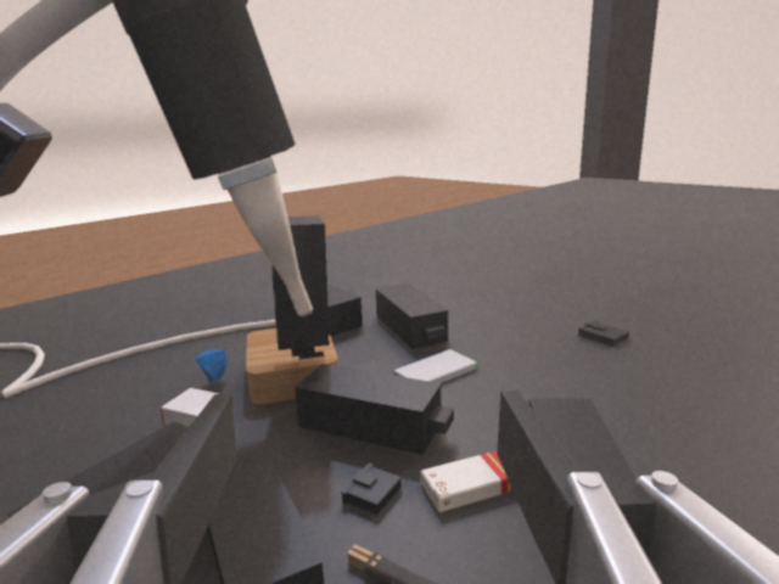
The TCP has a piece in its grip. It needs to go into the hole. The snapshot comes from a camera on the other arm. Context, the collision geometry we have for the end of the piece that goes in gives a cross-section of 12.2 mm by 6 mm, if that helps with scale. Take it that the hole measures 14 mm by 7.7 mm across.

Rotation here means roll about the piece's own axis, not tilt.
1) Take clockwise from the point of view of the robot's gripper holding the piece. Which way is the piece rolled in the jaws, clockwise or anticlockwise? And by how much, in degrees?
0°
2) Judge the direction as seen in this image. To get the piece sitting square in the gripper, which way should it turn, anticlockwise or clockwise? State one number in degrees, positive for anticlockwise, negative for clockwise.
0
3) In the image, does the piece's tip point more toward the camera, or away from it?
Away
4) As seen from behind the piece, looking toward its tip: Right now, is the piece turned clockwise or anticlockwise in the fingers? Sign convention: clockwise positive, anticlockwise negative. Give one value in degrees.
0
